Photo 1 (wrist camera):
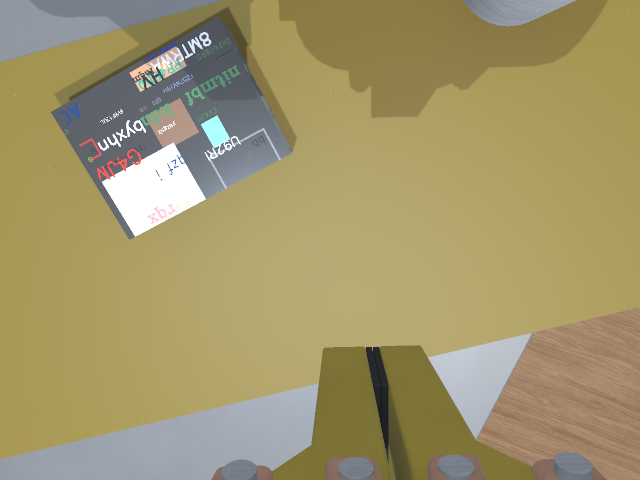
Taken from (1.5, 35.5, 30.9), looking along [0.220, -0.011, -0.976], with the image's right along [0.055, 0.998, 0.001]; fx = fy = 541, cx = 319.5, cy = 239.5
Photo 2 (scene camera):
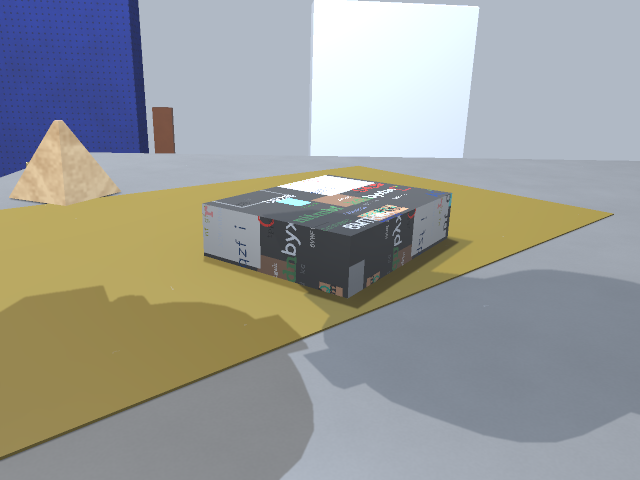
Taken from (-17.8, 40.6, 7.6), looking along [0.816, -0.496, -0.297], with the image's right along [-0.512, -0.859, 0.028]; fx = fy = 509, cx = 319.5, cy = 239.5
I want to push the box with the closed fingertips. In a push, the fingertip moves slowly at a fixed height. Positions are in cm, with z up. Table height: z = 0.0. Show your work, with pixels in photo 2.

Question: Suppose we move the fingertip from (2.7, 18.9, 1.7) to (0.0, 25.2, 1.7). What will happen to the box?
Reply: Center of mass: (335, 222)
Path: (459, 194) to (403, 216)
Looking along the push, its line passes 2.7 cm left of the center of mass.
Pushing on the left turns it clockwise.
Answer: It slides, and turns clockwise by about 25° (seen from above).
